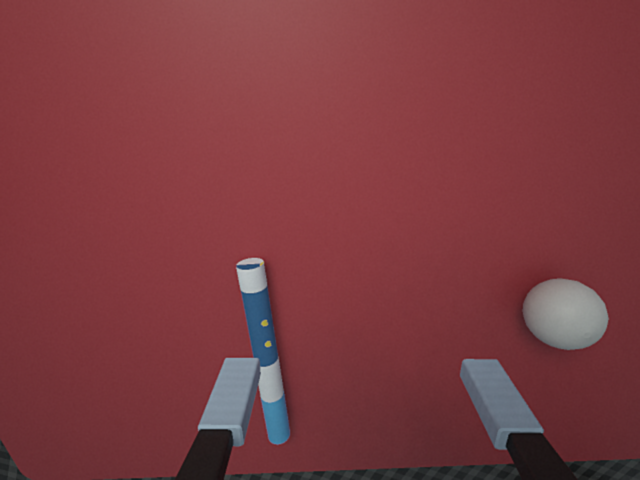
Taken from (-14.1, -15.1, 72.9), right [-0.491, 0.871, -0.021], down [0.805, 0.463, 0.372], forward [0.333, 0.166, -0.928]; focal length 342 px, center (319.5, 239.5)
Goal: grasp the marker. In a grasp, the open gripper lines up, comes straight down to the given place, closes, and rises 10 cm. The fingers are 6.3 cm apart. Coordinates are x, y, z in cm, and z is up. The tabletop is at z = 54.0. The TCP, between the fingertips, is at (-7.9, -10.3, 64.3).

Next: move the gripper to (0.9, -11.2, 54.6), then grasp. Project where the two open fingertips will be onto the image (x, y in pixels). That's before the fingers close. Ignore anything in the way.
(217, 347) and (312, 347)

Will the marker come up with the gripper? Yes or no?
Yes
